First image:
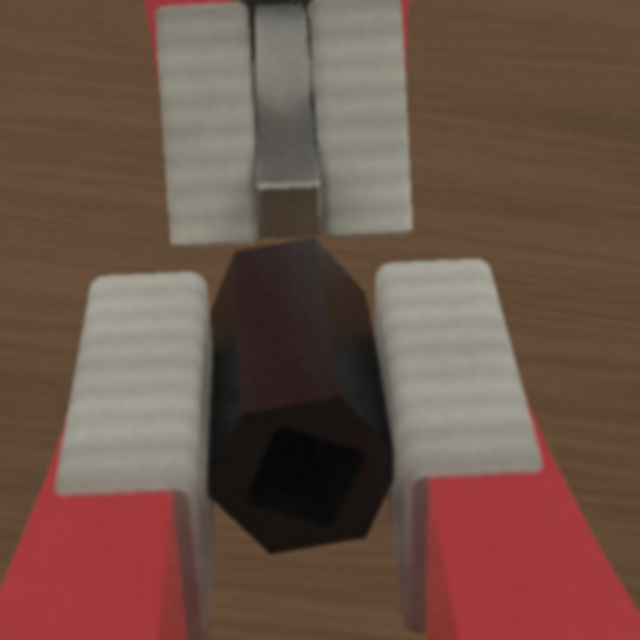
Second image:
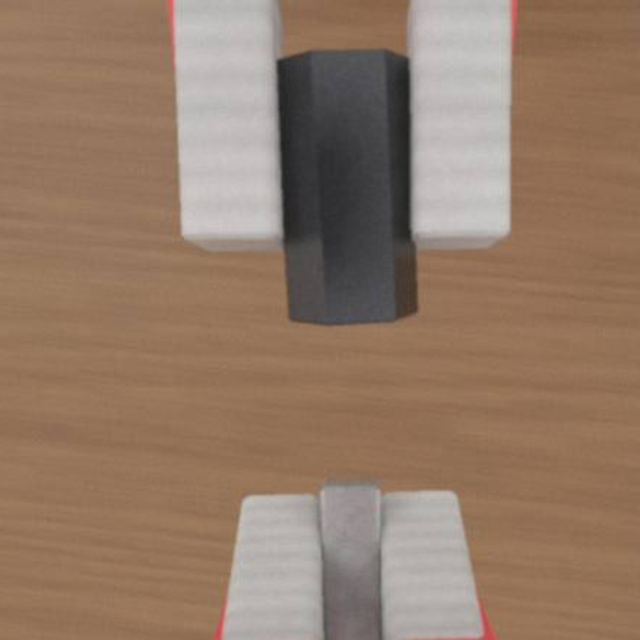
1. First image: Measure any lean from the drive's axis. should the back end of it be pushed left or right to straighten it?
left
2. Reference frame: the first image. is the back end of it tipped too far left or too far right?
right
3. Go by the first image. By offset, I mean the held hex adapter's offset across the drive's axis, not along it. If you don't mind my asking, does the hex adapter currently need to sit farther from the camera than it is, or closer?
farther
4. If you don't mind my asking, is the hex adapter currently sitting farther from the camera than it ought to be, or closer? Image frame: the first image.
closer
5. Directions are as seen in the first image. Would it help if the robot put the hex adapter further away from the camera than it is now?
Yes
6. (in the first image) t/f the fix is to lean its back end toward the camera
false
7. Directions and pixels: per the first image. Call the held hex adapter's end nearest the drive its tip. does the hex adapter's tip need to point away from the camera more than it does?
no
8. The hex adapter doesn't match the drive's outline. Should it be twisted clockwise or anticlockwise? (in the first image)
anticlockwise
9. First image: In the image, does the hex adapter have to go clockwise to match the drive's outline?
No.
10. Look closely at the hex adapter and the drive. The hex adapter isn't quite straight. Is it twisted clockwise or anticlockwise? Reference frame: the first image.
clockwise
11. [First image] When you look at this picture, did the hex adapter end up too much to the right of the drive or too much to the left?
left
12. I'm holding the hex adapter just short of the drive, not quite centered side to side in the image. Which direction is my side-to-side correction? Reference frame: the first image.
Rightward.
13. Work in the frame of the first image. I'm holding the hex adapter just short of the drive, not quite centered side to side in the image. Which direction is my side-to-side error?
Leftward.
